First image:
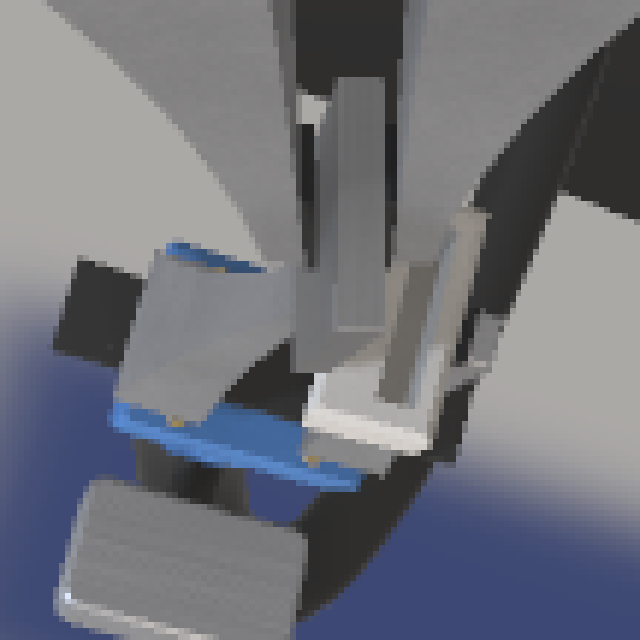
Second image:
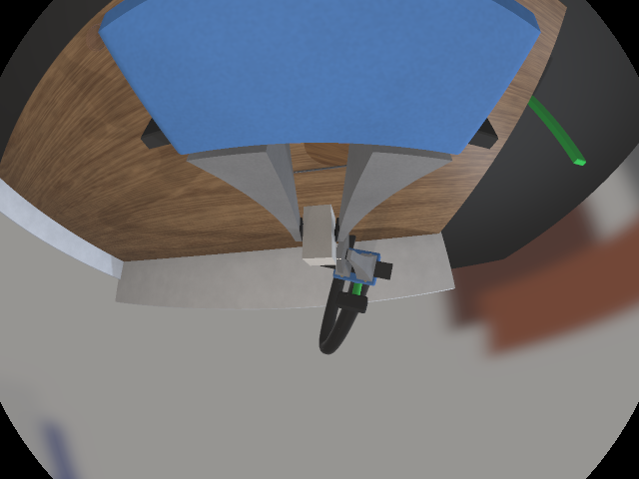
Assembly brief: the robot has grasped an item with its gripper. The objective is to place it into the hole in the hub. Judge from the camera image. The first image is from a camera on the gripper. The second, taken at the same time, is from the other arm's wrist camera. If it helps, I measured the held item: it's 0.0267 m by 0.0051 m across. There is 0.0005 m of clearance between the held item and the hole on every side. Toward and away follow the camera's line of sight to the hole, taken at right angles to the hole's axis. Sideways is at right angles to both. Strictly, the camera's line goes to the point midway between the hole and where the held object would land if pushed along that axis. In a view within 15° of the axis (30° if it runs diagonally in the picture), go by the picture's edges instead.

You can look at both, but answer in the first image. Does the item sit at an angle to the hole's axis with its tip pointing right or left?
left

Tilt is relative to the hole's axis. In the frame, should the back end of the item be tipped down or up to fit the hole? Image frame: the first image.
up

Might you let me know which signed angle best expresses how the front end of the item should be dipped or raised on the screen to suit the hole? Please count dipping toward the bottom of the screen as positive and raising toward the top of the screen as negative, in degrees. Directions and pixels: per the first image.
+2°

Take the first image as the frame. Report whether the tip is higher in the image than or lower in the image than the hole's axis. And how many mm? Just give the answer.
3.9 mm higher

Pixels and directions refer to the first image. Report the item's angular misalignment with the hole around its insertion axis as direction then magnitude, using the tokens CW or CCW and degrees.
CCW 15

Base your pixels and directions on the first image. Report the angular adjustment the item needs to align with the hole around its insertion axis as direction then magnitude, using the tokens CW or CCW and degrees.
CW 15

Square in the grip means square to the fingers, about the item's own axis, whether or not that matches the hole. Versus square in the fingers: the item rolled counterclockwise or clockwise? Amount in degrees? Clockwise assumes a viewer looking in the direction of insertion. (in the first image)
0 degrees
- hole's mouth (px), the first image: (418, 313)
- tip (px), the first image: (311, 281)
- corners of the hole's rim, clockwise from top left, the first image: (421, 220), (460, 230), (415, 409), (375, 398)
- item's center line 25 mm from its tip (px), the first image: (329, 252)
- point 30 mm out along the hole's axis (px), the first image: (445, 275)
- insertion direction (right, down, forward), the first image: [-0.08, 0.21, 0.97]
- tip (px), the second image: (341, 242)
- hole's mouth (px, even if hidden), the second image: (319, 241)
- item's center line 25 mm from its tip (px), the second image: (342, 251)
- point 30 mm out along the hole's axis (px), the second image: (326, 251)
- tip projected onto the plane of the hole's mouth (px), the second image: (341, 240)
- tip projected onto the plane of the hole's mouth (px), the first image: (311, 285)
